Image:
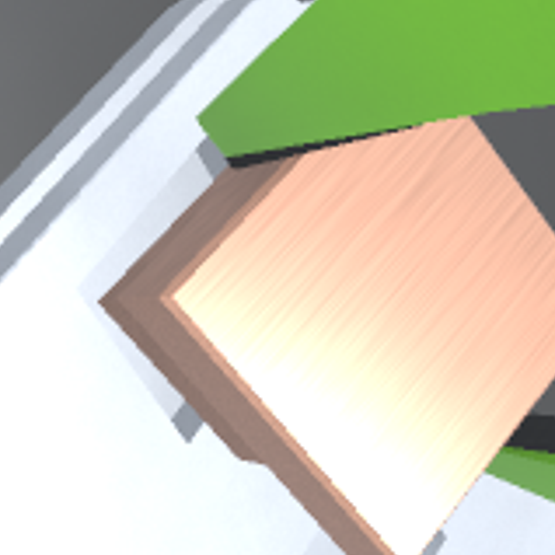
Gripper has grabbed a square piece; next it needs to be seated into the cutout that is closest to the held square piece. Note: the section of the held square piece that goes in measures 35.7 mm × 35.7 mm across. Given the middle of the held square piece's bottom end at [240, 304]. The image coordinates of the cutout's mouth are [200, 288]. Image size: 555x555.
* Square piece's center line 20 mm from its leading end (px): [305, 303]
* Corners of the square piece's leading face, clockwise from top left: [241, 151], [367, 307], [238, 459], [97, 302]
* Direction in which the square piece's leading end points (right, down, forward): [-0.42, 0.01, 0.91]
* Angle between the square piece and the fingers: 0°
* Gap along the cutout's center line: 10.8 mm
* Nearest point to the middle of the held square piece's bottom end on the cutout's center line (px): [246, 296]

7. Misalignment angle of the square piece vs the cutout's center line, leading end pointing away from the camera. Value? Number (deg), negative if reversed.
19

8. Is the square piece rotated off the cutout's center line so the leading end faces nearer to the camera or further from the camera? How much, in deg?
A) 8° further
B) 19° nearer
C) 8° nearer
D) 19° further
D

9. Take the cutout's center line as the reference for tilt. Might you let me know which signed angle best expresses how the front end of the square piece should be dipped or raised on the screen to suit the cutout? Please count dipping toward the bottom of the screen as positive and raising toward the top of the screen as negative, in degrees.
-5°

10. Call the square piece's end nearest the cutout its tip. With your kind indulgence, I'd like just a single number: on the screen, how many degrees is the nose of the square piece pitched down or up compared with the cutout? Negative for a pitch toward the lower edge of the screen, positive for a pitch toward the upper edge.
-5°
